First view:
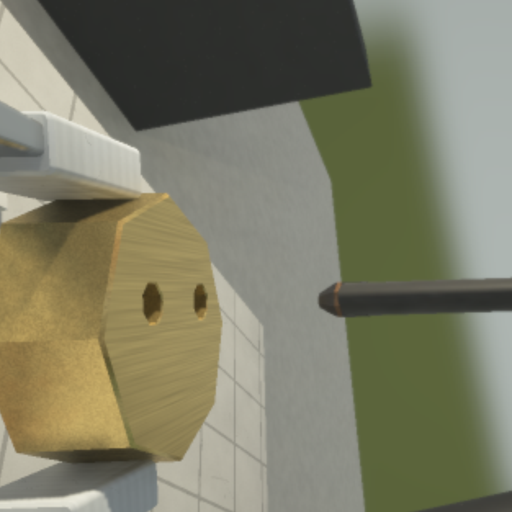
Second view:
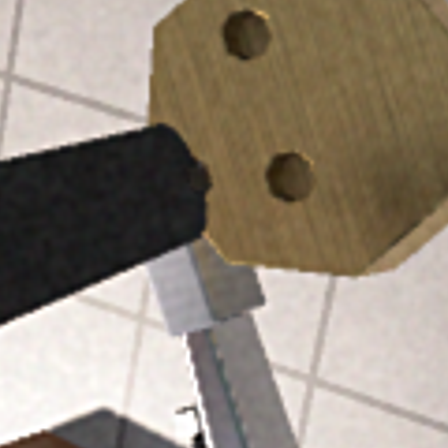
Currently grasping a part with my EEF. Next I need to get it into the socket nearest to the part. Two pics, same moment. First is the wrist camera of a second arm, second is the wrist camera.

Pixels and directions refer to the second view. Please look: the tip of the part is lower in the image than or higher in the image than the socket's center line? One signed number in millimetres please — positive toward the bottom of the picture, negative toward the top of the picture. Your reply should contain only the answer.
-0.1

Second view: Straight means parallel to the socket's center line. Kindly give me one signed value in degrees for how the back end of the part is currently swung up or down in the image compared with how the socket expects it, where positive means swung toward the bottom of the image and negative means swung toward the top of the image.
+8.2°

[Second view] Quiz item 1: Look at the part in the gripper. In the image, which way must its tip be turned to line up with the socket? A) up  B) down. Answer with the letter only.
B

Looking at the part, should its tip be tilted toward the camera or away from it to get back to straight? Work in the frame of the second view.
toward
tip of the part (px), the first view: [320, 300]
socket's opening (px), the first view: [153, 303]
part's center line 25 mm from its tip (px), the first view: [475, 295]
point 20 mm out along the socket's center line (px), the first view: [284, 300]
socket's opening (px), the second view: [289, 176]
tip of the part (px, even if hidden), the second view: [197, 176]
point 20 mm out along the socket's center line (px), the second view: [219, 177]
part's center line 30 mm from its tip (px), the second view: [53, 224]
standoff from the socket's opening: 25.7 mm
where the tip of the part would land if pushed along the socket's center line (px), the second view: [291, 176]
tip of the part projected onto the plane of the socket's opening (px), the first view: [153, 305]

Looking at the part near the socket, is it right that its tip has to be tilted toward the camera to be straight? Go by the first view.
Yes

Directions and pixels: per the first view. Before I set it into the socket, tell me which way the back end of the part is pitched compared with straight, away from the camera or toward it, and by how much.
Toward the camera by 8.4°
